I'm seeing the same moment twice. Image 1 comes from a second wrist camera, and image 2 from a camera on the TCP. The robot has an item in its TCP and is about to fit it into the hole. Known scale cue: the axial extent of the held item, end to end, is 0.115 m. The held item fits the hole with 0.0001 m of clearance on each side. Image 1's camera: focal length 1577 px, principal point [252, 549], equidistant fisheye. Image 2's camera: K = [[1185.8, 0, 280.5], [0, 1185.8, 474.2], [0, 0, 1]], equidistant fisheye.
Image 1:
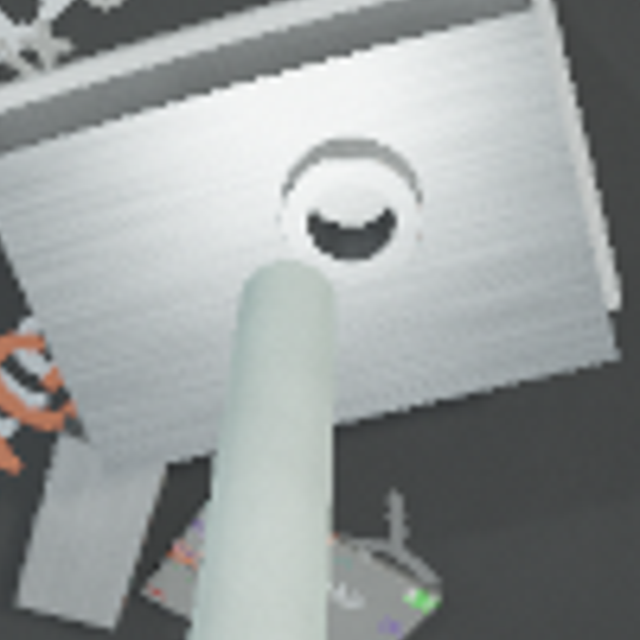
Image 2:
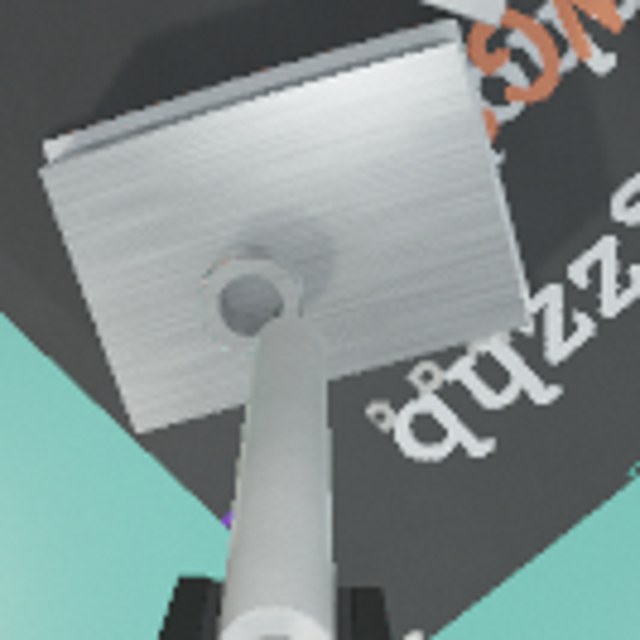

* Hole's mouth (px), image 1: [351, 223]
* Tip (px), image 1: [288, 303]
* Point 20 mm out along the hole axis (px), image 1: [352, 275]
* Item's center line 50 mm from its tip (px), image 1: [272, 477]
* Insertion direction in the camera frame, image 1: [0.05, -0.61, 0.79]
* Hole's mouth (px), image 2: [250, 305]
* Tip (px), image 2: [289, 350]
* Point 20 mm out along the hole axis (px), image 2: [245, 330]
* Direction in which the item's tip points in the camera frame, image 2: [0.02, -0.43, 0.90]
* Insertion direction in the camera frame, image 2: [0.03, -0.41, 0.91]

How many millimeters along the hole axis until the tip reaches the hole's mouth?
Can't tell exactly from this far: about 26 to 55 mm. A closer look would help.
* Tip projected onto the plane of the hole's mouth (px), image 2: [293, 309]
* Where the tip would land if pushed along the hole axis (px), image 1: [293, 218]

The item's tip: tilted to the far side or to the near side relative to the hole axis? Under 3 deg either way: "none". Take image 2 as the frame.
none

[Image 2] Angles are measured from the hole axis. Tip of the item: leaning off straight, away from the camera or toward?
Toward
